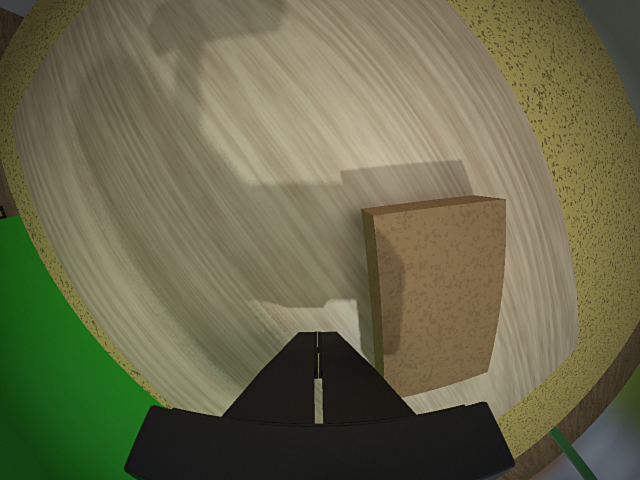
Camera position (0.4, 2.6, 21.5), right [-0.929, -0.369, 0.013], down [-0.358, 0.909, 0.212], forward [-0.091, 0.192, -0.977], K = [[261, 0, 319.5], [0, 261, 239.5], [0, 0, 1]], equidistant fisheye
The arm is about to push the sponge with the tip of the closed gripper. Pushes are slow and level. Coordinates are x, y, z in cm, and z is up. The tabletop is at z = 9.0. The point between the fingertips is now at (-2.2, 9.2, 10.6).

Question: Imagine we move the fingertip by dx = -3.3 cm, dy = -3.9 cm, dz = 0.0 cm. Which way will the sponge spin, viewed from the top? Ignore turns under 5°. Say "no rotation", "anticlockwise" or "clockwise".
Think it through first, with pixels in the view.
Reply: The push goes from (317, 334) to (412, 287).
In the view, it goes mostly right.
The center of mass is at (436, 301).
The push's line passes above the center of mass.
Pushing right, above the center of mass, turns it clockwise.
Answer: clockwise

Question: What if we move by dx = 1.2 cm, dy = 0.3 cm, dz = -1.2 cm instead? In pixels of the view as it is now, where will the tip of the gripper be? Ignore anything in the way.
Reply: (293, 319)
